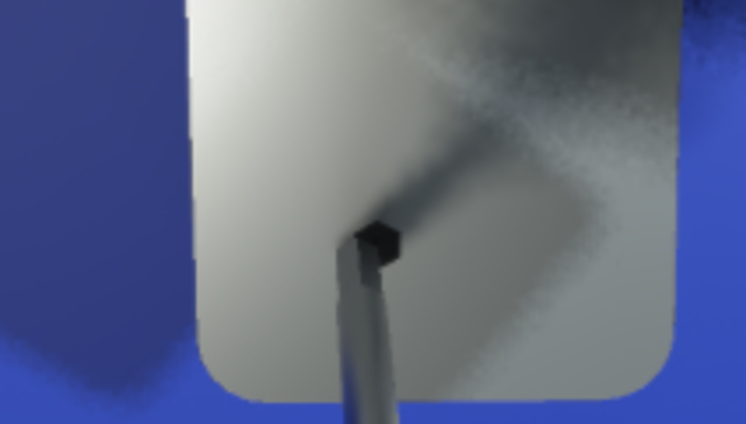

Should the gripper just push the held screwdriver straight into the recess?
No. Tilt the held screwdriver's back end 3.3 deg left, pivoting on its tip. Move the held screwdriver 2.3 mm right and 1.4 mm to the near side. Then slide it straight in.
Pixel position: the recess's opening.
(377, 245)
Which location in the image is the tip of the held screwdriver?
(357, 257)
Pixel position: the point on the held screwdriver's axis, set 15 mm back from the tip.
(363, 336)
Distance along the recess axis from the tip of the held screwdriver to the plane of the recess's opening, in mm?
0.3 mm
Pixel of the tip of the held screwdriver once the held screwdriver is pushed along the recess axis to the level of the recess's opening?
(357, 256)
